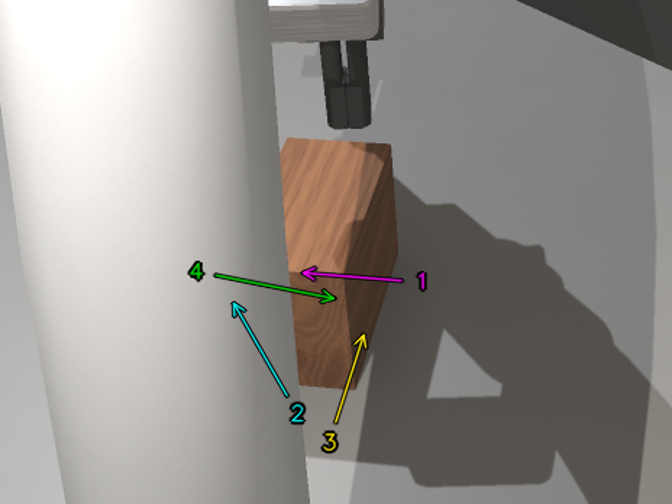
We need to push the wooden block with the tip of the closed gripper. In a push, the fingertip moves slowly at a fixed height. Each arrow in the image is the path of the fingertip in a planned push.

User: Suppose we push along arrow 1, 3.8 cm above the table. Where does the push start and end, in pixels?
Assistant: From [401, 280] to [303, 272]

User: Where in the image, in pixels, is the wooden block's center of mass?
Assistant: [320, 258]

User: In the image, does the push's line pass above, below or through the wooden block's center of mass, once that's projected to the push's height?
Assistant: Below it

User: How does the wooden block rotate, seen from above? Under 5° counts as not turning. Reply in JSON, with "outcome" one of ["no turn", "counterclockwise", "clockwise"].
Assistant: {"outcome": "clockwise"}
